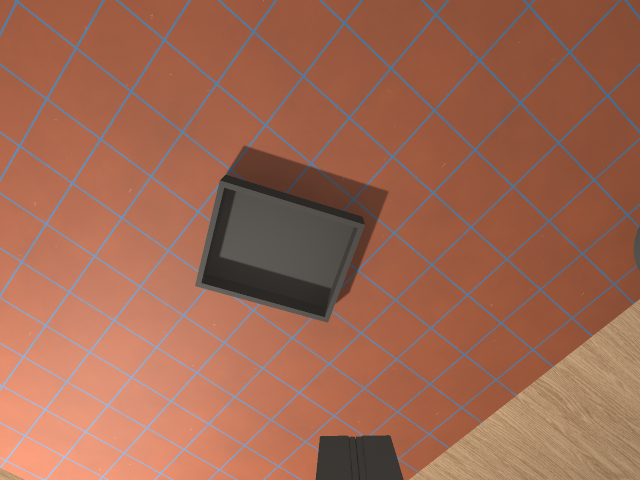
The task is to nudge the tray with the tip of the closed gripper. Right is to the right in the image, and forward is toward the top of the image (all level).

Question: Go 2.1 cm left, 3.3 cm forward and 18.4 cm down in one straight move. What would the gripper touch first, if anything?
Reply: The tray
